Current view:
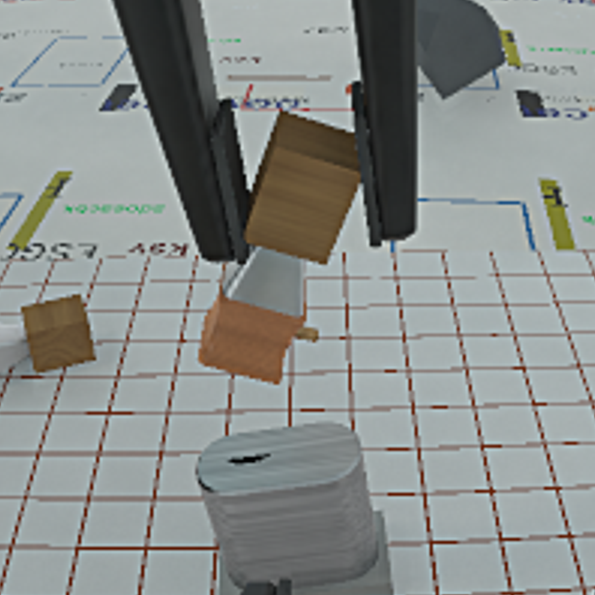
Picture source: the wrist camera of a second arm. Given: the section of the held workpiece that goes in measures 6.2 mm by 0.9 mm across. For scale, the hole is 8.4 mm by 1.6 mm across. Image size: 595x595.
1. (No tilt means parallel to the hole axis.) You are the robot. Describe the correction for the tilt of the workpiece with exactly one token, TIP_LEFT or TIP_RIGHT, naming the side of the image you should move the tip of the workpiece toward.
TIP_RIGHT
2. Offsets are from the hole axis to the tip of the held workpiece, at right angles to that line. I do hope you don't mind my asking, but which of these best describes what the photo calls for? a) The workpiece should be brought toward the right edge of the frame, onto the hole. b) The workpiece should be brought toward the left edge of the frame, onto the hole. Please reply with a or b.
b
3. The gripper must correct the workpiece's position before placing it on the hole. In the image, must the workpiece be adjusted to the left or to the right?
To the left
